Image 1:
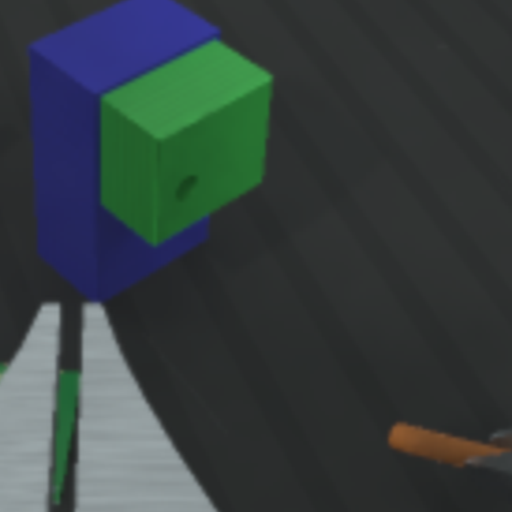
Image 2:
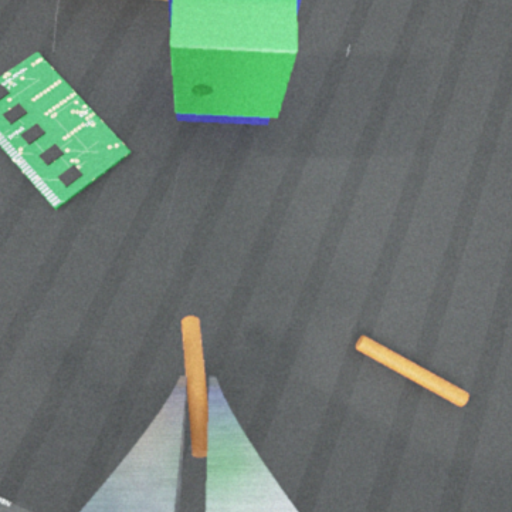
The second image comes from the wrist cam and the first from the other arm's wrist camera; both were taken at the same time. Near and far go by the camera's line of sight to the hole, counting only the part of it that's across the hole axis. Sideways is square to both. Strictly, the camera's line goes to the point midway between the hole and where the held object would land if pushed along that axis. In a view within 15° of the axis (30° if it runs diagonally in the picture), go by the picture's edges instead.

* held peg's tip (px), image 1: x=397, y=435
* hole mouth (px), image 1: x=186, y=188
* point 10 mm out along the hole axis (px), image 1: x=213, y=208
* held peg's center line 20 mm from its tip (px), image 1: x=466, y=454
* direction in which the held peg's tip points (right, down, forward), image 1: [-0.68, -0.03, 0.73]
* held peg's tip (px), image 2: x=190, y=321
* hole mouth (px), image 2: x=202, y=91
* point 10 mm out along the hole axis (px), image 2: x=201, y=115
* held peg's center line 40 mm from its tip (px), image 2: x=200, y=428
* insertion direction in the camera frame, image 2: [0.02, -0.97, 0.25]
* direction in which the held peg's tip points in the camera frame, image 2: [-0.11, -0.79, 0.61]
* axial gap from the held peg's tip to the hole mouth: 79 mm
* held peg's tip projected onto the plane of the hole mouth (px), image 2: x=197, y=131
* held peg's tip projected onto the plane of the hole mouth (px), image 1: x=178, y=263

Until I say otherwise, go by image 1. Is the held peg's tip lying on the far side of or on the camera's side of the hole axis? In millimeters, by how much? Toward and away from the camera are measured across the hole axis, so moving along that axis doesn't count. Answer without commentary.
far side, 20 mm

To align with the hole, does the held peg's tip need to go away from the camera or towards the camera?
towards

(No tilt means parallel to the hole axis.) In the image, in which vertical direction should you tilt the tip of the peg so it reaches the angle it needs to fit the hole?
Up

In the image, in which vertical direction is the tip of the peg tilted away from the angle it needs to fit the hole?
Down

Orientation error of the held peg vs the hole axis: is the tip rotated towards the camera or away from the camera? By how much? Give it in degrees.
away, 15°

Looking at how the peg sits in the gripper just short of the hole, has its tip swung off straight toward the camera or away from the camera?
Its tip has swung 15° away from the camera.

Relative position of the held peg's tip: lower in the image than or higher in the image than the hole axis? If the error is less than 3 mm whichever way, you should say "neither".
lower

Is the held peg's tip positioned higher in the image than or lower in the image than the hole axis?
lower
